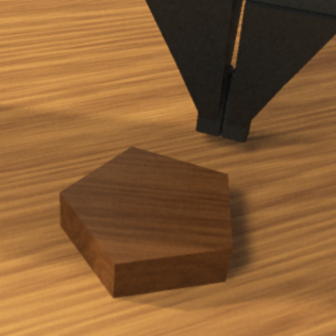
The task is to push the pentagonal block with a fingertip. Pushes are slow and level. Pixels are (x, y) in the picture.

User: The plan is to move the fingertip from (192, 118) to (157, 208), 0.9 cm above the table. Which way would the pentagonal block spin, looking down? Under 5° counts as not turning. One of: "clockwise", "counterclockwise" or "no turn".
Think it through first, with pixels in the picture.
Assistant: In the picture, it goes mostly down.
The center of mass is at (151, 218).
The push's line passes through the center of mass.
Pushing down, through the center of mass, slides it with almost no turn.
Answer: no turn
